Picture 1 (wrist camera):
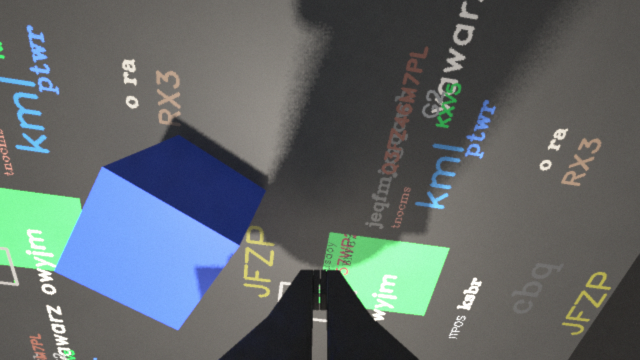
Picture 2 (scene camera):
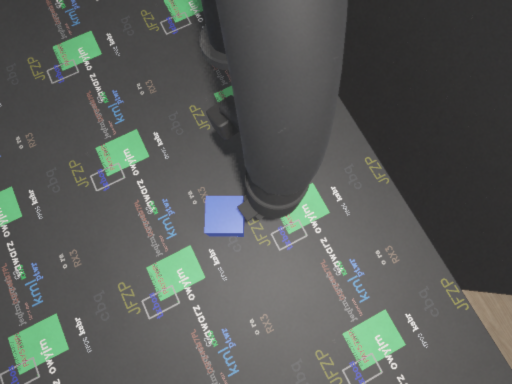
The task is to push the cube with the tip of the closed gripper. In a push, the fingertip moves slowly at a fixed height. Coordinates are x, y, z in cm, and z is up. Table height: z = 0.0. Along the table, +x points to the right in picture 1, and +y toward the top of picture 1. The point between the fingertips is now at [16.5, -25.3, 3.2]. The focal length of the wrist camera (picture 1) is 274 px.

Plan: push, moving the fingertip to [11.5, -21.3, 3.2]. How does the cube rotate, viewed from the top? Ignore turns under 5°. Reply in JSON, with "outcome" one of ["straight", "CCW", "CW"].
{"outcome": "CCW"}

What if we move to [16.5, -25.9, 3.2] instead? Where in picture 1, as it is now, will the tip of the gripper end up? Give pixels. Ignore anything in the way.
[320, 288]

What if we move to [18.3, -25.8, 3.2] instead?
[360, 286]

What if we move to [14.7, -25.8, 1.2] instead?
[283, 256]
